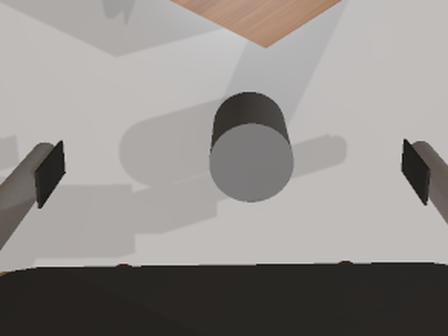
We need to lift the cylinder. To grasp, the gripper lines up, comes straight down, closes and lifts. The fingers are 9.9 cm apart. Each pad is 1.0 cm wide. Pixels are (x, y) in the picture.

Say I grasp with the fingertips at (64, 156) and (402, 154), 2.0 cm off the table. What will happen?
It's held firmly, and lifts cleanly.
